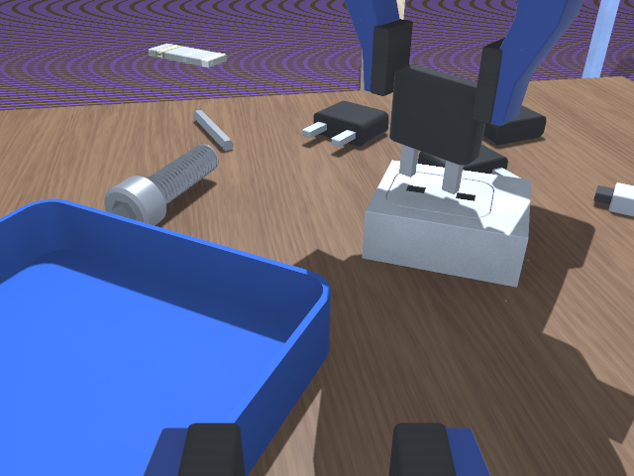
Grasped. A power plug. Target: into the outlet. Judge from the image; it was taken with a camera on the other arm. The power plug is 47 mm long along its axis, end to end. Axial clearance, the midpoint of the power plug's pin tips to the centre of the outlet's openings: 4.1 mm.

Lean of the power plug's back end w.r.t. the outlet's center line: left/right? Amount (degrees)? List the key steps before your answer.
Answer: Tip at [428, 182]
30 mm back along its center line: [436, 120]
If it were straight, that would be at [436, 117]
The difference has a component of 1.1 px right
At about 2.45 px/mm, that's 1.1 / 2.45 = 0.4 mm
Its back end leans asin(0.4 / 30) = 1° that way, so its tip points left
Answer: right, 1°

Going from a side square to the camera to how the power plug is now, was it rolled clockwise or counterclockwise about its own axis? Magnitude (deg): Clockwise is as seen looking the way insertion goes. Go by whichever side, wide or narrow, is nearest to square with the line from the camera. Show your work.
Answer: Across its tip, its midline runs from [401, 171] to [456, 193]
Square to the camera, that would run from [396, 178] to [460, 186]
So it's rolled about 27° clockwise
Answer: clockwise, 27°

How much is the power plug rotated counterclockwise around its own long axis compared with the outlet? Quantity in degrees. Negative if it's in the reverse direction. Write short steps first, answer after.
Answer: Across its tip, its midline runs from [401, 171] to [456, 193]
Matched to the outlet, that would run from [396, 177] to [460, 187]
So it's rolled about 22° clockwise
Answer: -22

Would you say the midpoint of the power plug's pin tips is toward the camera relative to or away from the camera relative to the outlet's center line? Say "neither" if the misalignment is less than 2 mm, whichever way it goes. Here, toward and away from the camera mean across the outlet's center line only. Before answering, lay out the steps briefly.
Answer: Tip at [428, 182], outlet at [440, 192]
Gap along the axis ≈ 4.1 mm
Pushed straight in, it lands at [427, 190]
Its miss has a component of 0.7 px away from the camera
Scale that way ≈ 1.03 px/mm
Offset = 0.7 / 1.03 = 0.7 mm
Answer: neither

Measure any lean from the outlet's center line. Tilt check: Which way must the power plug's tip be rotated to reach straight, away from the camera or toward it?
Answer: The tip must be rotated 4° toward the camera.

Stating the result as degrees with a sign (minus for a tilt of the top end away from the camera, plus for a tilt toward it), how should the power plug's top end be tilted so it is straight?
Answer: -4°

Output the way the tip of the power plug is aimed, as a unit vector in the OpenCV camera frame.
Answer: [0.00, 0.80, 0.60]

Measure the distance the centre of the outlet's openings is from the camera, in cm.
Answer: 26.9 cm

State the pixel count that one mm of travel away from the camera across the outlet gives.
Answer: 1.0

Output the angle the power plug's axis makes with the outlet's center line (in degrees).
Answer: 4°

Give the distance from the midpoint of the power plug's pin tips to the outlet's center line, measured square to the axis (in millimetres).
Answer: 6.0 mm
